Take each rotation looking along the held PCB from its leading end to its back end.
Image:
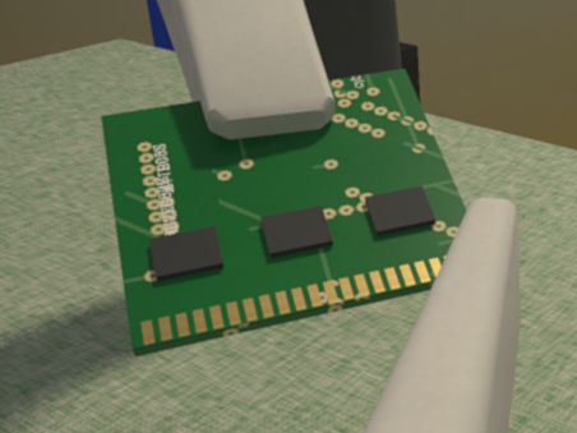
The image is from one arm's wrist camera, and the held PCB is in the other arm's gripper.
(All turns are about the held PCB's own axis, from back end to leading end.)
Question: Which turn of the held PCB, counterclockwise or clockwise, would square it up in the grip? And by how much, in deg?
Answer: 5° clockwise

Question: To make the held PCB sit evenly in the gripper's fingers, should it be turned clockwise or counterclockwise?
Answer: clockwise
